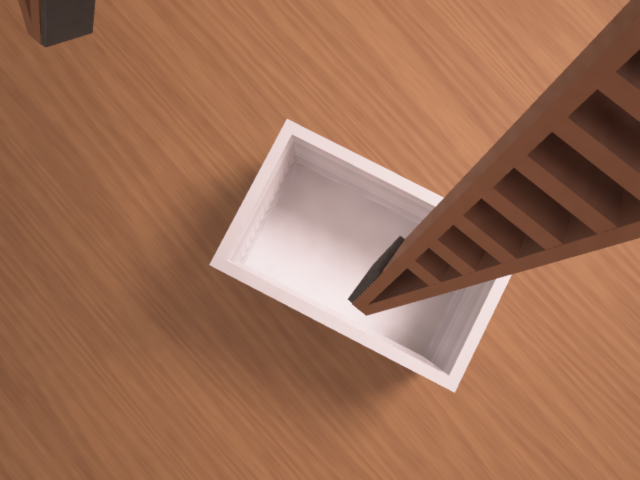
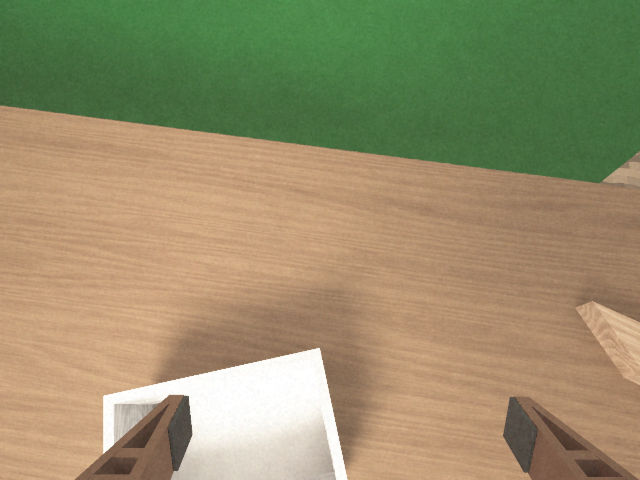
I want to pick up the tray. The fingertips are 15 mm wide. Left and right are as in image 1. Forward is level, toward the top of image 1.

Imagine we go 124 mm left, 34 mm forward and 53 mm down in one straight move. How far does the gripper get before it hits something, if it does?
All the way
